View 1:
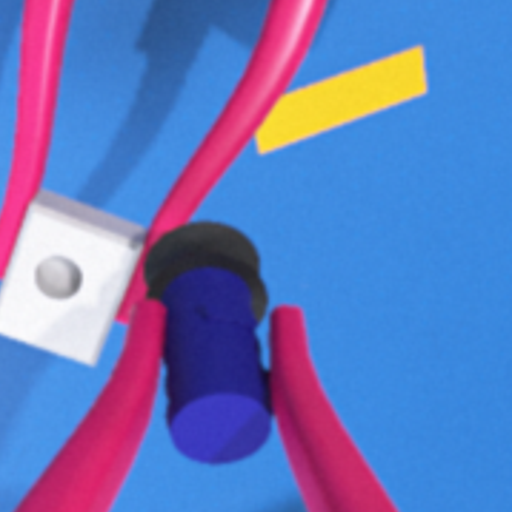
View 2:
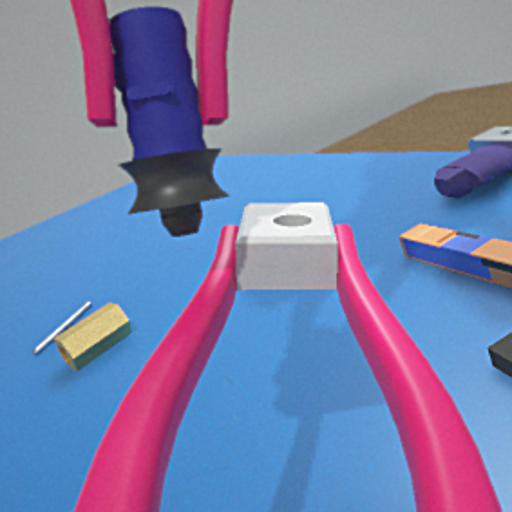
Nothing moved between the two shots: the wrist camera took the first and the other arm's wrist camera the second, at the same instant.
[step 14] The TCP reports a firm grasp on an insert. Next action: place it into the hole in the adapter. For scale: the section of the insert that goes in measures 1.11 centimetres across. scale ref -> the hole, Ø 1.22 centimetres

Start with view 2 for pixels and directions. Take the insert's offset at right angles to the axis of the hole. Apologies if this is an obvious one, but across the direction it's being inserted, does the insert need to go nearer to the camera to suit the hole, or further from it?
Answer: further

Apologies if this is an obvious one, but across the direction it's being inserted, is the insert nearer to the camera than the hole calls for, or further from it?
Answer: nearer

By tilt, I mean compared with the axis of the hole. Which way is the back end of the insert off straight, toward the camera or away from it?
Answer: Away from the camera, by 14°.

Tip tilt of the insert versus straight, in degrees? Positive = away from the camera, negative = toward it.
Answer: -14°

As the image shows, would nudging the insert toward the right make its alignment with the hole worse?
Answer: No

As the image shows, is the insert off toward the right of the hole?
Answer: No

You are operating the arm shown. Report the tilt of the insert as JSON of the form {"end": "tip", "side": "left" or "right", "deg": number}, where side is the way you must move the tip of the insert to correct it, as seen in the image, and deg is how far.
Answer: {"end": "tip", "side": "left", "deg": 8}

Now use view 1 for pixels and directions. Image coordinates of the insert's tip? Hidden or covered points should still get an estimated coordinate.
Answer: [199, 250]

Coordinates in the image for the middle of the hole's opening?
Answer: [58, 278]

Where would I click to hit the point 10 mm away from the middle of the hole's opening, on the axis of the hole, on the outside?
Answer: [51, 292]

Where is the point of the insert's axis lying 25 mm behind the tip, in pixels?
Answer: [207, 315]

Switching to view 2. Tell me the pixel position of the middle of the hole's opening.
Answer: [292, 220]

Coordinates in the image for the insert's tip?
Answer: [185, 234]

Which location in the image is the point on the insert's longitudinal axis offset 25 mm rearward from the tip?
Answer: [168, 143]

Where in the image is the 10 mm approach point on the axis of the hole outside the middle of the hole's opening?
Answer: [292, 189]

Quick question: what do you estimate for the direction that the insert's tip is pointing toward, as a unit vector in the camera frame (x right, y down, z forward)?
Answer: [0.17, 0.98, 0.04]

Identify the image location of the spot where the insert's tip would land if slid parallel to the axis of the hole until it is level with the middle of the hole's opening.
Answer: [185, 245]

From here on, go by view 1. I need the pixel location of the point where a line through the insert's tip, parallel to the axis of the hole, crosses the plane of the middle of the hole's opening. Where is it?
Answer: [199, 246]
